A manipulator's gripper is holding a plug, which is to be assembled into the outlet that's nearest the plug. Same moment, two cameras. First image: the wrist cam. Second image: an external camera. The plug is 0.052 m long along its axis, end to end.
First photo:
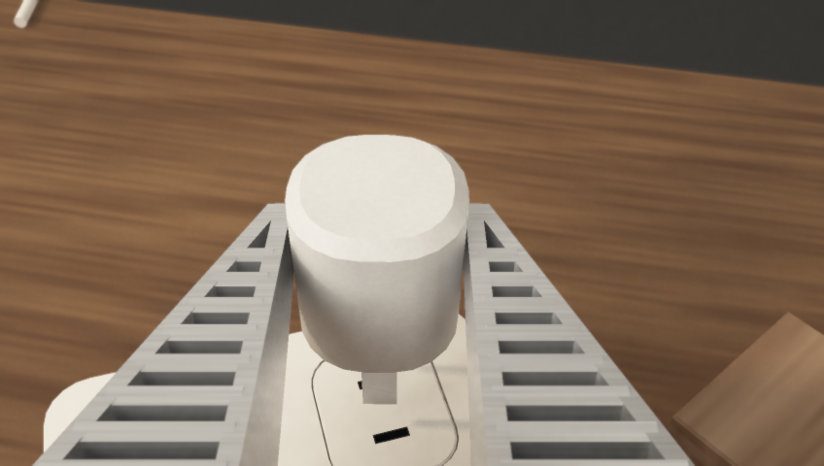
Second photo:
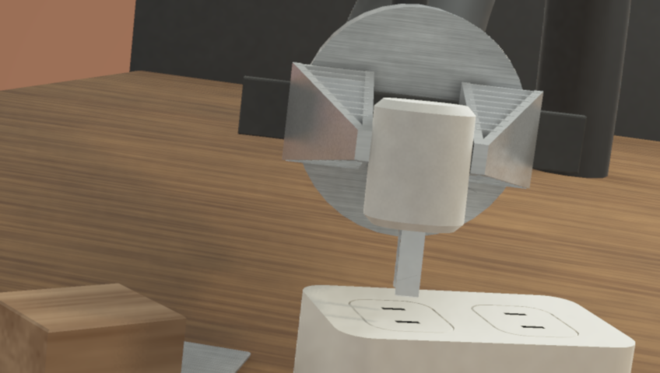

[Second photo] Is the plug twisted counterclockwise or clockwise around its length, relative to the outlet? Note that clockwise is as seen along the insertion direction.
Clockwise
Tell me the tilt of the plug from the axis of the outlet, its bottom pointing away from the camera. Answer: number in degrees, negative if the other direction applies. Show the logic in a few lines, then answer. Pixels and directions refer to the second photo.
If it were straight, the plug would be seen about 76° from end-on
It's seen about 80° from end-on
Its upper end leans 80 - 76 = 4° farther from the camera, so its bottom points closer to the camera
Answer: -4
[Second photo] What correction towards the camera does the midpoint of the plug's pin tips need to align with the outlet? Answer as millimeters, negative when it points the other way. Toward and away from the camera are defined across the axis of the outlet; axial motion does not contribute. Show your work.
The second photo: bottom at (405, 292), outlet at (400, 315)
The first photo: bottom at (380, 372), outlet at (383, 407)
Let g be the gap along the axis, d the offset away from the second photo's camera, and s the offset to the right in the second photo
s ≈ 0.5 mm
In the second photo it looks 6.4 mm out along the axis: 0.97 g + 0.26 d = 6.4
In the first photo it looks 6.7 mm out along the axis: 0.55 g - 0.83 d + 0.11 s = 6.7
Solving: g = 7.4 mm, d = -3.1 mm
Answer: -3.1
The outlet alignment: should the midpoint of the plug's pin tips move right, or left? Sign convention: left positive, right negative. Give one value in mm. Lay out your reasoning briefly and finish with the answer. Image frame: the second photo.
Bottom at (405, 292), outlet at (400, 315)
Gap along the axis ≈ 7.4 mm
Pushed straight in, it lands at (402, 318)
Its miss has a component of 2.0 px right
Scale that way ≈ 3.64 px/mm
Offset = 2.0 / 3.64 = 0.5 mm
Answer: 0.5
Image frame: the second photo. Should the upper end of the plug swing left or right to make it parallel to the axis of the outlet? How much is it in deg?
Right, 1°
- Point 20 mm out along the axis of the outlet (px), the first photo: (380, 346)
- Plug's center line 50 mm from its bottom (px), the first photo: (377, 194)
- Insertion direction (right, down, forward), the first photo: [0.00, 0.70, 0.72]
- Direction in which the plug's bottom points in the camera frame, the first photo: [-0.02, 0.65, 0.76]
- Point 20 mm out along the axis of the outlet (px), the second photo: (409, 245)
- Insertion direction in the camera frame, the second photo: [-0.11, 0.98, 0.17]
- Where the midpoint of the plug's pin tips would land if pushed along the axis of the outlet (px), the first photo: (381, 394)
